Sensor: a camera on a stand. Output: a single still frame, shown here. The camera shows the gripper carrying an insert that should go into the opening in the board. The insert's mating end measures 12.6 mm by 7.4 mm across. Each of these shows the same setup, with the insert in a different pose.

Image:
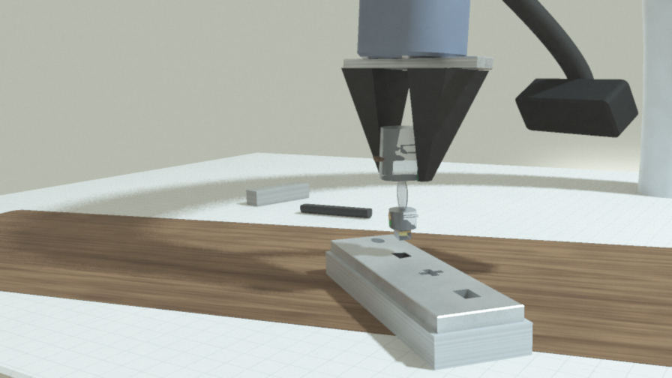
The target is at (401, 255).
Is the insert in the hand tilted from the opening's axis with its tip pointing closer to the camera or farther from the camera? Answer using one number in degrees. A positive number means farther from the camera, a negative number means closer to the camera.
0
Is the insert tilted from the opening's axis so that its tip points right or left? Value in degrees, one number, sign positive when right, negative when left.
0
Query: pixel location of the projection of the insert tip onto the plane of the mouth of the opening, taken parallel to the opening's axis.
(403, 254)
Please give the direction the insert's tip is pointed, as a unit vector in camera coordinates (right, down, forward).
[0.03, 0.99, 0.16]

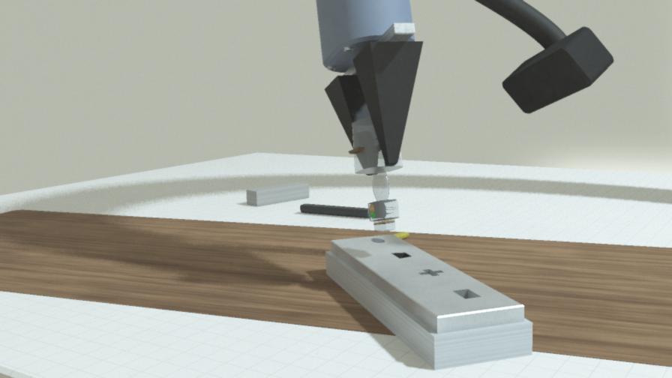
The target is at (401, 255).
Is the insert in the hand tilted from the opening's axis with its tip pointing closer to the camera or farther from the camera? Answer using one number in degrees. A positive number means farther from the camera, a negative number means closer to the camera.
-16
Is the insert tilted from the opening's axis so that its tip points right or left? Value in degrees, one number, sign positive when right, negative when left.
6
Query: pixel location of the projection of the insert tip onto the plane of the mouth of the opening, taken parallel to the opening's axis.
(386, 257)
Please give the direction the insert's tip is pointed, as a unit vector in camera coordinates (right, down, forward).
[0.11, 0.99, -0.12]

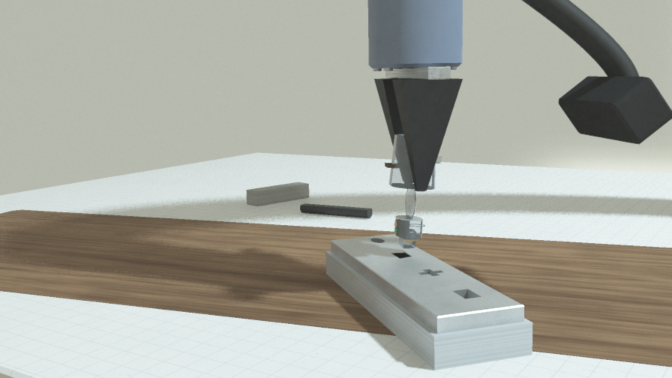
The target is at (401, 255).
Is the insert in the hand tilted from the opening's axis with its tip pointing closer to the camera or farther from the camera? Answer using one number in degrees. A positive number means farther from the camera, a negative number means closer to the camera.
-2
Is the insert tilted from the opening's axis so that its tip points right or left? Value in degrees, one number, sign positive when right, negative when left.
-5
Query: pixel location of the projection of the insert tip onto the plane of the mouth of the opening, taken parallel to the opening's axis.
(407, 254)
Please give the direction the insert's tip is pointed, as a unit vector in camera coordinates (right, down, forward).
[-0.06, 0.99, 0.13]

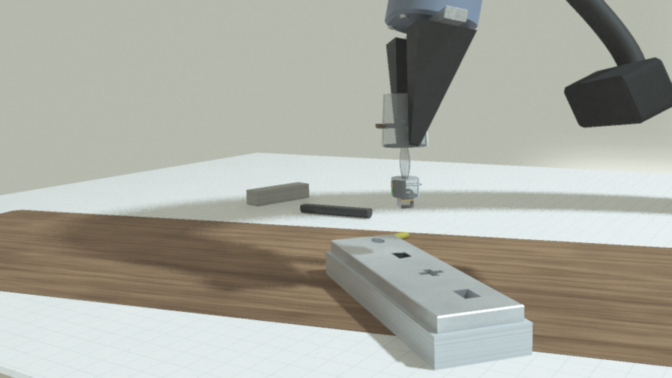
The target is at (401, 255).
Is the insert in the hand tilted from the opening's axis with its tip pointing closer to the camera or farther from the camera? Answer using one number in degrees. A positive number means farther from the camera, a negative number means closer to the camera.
0
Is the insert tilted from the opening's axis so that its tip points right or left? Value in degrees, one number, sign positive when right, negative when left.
0
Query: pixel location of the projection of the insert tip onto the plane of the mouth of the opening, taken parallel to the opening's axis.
(406, 255)
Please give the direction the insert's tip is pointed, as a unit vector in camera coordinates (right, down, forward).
[0.03, 0.99, 0.16]

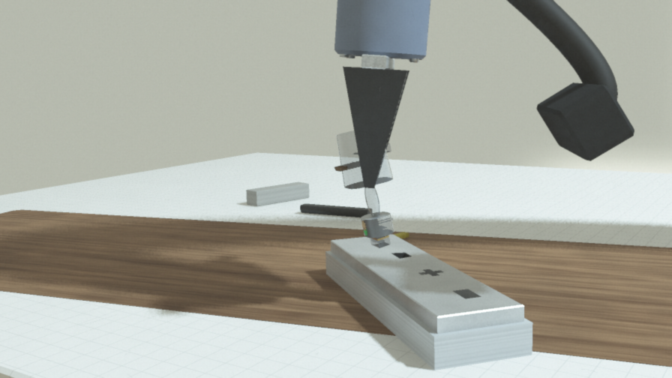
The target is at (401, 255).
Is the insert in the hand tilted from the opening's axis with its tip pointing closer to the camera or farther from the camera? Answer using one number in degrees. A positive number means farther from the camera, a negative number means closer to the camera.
0
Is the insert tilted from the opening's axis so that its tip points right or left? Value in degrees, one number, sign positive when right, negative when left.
10
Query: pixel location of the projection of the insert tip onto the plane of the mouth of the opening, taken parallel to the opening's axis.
(381, 264)
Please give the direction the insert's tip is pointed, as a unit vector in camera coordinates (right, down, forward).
[0.21, 0.97, 0.14]

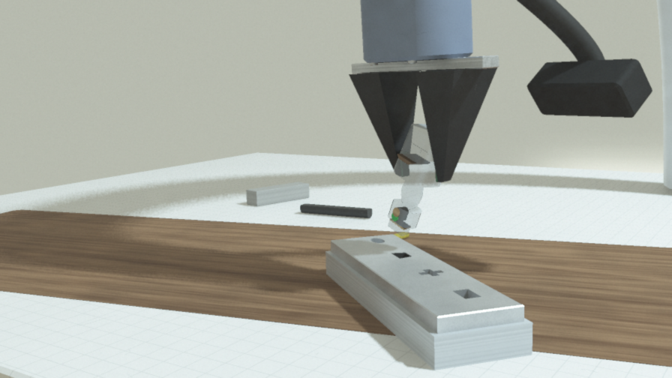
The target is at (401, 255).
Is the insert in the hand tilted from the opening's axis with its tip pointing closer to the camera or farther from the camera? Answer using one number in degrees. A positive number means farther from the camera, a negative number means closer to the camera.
11
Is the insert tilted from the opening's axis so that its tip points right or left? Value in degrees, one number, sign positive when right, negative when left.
-18
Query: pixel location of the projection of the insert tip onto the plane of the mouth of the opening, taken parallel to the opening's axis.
(399, 249)
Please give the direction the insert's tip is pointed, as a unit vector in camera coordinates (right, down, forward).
[-0.27, 0.89, 0.36]

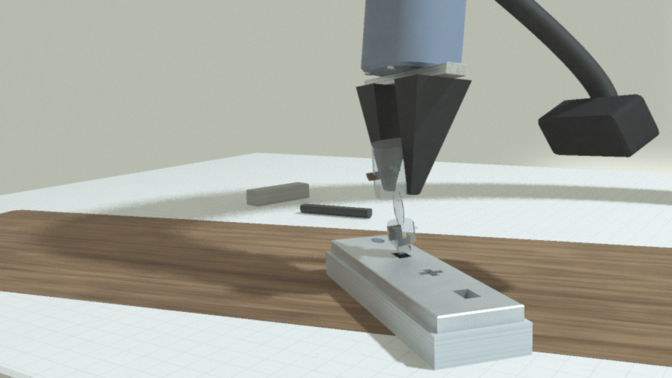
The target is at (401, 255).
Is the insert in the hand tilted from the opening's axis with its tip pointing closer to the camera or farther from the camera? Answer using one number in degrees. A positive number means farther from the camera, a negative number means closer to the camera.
8
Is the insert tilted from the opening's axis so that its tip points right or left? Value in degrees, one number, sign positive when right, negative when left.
5
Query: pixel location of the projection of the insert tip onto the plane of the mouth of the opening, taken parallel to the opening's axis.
(403, 254)
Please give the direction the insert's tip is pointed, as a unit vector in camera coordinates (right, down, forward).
[0.13, 0.95, 0.28]

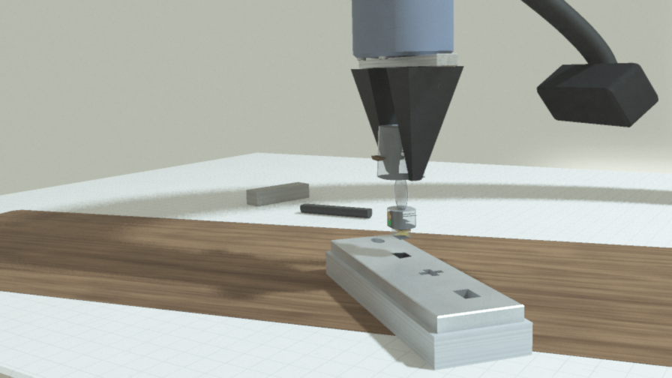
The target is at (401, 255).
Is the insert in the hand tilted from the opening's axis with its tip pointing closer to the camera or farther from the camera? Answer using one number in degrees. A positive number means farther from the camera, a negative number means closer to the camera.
0
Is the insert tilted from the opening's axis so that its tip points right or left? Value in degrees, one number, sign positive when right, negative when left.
0
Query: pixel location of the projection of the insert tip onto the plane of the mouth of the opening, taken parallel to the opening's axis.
(401, 255)
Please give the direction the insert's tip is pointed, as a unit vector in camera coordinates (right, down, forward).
[0.03, 0.99, 0.16]
